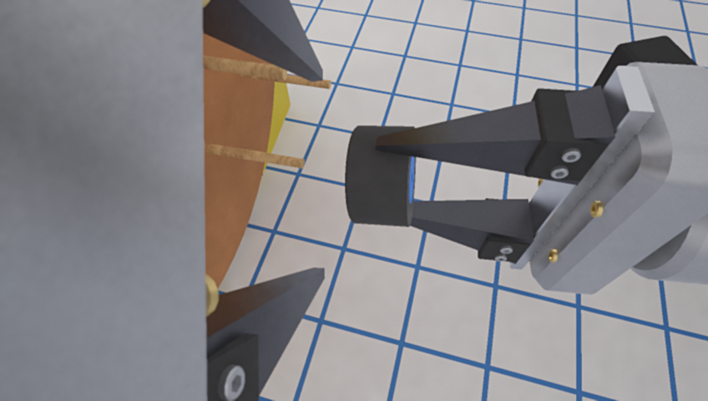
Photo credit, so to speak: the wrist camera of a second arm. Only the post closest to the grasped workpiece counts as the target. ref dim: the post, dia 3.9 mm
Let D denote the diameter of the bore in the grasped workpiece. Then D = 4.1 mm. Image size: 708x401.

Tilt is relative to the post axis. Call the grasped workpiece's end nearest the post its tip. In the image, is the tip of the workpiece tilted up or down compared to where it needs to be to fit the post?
down
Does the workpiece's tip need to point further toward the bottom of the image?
No
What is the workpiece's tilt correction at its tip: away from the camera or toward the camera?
The tip needs 5° toward the camera.
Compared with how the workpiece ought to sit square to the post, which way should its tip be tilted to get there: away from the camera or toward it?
Toward it
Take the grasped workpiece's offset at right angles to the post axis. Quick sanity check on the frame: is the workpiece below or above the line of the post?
Below
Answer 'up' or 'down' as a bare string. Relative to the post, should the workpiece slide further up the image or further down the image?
up
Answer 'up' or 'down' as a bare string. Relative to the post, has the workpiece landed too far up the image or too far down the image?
down
